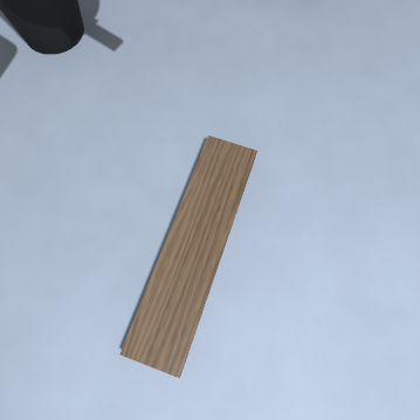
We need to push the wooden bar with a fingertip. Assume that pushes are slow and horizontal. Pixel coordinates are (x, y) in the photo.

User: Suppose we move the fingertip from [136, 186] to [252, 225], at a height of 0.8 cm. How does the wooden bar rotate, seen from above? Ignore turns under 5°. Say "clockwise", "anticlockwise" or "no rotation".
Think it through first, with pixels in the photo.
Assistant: In the photo, it goes mostly right.
The center of mass is at [195, 244].
The push's line passes above the center of mass.
Pushing right, above the center of mass, turns it clockwise.
Answer: clockwise
